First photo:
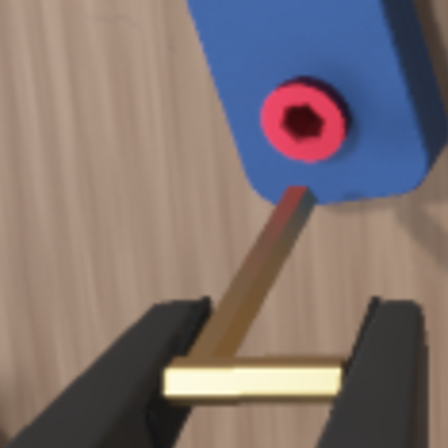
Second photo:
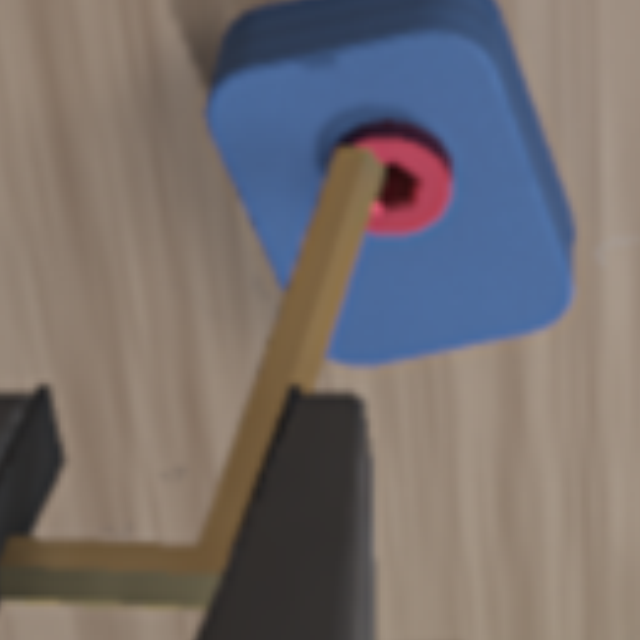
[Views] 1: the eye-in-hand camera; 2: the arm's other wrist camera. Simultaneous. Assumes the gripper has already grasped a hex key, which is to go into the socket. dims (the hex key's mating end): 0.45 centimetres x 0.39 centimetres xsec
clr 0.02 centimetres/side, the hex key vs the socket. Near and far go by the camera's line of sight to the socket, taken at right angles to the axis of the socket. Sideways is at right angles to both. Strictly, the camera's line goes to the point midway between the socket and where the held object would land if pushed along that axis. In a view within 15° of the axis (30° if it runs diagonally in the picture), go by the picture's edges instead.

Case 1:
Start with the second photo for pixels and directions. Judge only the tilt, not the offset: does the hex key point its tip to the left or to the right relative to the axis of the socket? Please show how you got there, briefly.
Tip at [357, 164]
30 mm back along its center line: [255, 471]
If it were straight, that would be at [314, 452]
The difference has a component of 56.3 px to the left
At about 15.41 px/mm, that's 56.3 / 15.41 = 3.7 mm
Its tail end leans asin(3.7 / 30) = 7° that way, so its tip points to the right
So: Right
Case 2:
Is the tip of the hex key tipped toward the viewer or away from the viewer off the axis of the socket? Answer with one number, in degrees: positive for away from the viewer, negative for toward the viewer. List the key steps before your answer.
Tip at [357, 164]
30 mm back along its center line: [255, 471]
If it were straight, that would be at [314, 452]
The difference has a component of 28.0 px away from the viewer
At about 10.68 px/mm, that's 28.0 / 10.68 = 2.6 mm
Its tail end leans asin(2.6 / 30) = 5° that way, so its tip points toward the viewer
So: -5
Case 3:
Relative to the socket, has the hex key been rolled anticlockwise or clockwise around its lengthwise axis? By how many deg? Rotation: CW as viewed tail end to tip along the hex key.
11° clockwise
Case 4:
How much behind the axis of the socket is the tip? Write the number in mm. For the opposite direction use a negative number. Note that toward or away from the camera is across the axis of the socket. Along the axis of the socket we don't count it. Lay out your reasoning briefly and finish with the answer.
The second photo: tip at [357, 164], socket at [388, 187]
The first photo: tip at [299, 199], socket at [302, 123]
Let g be the gap along the axis, d the offset away from the second photo's camera, and s the offset to the right in the second photo
s ≈ -2.6 mm
In the second photo it looks -1.6 mm out along the axis: 0.64 g + 0.76 d + 0.01 s = -1.6
In the first photo it looks 7.0 mm out along the axis: 0.56 g - 0.73 d + 0.39 s = 7.0
Solving: g = 5.5 mm, d = -6.7 mm
So: -6.7
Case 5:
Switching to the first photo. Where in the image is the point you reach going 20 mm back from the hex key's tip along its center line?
[252, 283]
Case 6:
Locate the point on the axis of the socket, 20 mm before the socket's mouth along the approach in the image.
[231, 206]
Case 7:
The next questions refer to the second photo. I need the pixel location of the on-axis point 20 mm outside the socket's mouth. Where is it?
[365, 363]
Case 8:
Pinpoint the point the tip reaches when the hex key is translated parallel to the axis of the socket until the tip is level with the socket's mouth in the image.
[364, 119]
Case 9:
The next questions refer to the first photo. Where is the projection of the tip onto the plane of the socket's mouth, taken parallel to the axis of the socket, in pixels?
[317, 177]
